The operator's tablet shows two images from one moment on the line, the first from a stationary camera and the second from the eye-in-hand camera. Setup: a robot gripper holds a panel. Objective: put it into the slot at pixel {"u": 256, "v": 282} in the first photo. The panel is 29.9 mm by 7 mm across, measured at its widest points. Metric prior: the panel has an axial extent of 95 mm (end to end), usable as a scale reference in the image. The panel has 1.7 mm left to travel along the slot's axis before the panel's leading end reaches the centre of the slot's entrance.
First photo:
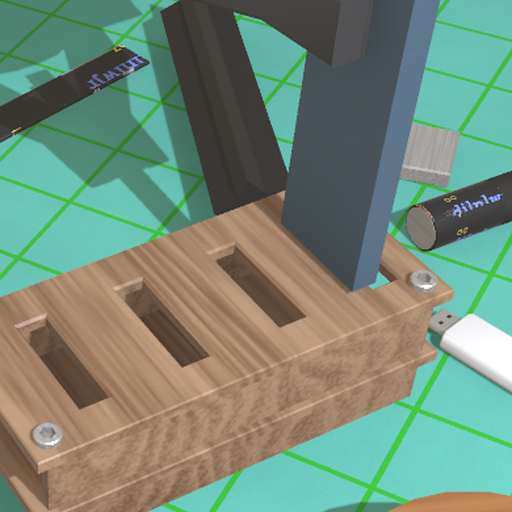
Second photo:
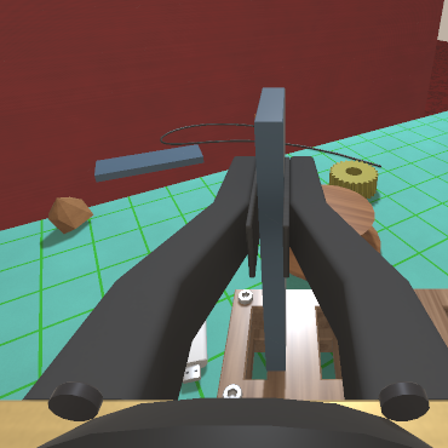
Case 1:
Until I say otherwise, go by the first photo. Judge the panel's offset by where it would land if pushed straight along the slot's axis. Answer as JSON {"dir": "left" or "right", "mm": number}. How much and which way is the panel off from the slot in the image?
{"dir": "right", "mm": 15.8}
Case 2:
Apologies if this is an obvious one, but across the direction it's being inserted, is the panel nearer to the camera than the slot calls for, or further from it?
further
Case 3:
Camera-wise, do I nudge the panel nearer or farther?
nearer
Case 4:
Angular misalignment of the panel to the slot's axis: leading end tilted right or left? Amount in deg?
0°
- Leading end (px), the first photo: (326, 252)
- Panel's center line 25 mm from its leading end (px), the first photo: (341, 173)
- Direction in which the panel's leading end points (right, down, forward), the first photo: [0.04, 0.69, 0.73]
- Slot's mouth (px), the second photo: (328, 339)
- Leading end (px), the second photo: (277, 334)
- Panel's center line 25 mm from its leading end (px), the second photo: (276, 288)
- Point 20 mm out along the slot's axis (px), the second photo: (331, 303)
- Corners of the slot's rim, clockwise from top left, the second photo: (316, 307), (334, 307), (344, 377), (322, 378)
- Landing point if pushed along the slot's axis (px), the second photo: (277, 337)
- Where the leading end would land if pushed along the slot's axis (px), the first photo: (325, 257)
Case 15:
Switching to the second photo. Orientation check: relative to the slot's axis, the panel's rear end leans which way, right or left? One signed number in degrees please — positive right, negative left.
0
